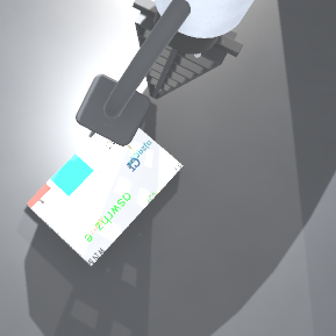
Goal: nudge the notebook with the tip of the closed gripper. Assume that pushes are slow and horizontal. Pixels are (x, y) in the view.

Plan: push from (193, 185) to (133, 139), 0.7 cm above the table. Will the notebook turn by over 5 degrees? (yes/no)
yes
